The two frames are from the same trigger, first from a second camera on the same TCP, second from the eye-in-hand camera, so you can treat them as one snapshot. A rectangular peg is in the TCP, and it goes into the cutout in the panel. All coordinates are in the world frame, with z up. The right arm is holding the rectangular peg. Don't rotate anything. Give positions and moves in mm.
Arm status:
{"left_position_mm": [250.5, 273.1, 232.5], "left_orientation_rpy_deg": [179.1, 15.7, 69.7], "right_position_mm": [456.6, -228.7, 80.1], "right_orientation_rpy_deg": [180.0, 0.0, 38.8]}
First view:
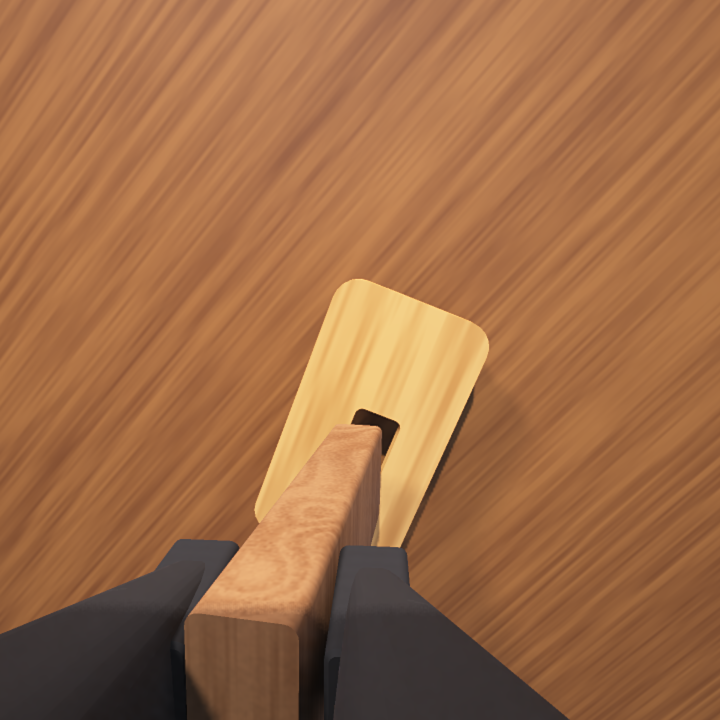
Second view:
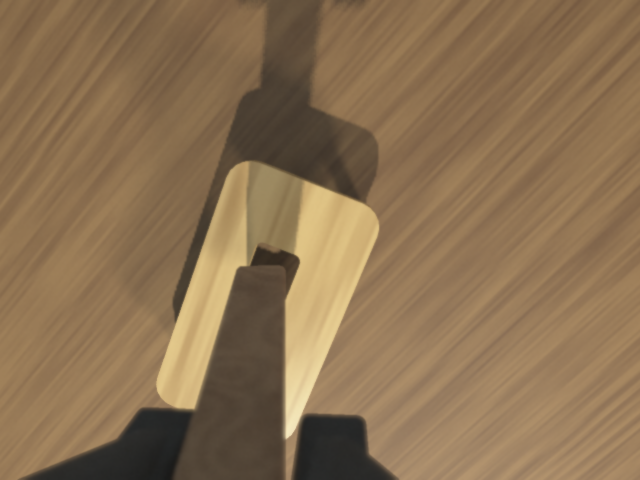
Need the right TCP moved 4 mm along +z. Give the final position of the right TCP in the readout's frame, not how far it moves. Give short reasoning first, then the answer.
Now at [456.6, -228.7, 80.1]
Move by [0.0, 0.0, 4.0]
x: 456.6 + 0.0 = 456.6
y: -228.7 + 0.0 = -228.7
z: 80.1 + 4.0 = 84.1
So: [456.6, -228.7, 84.1]
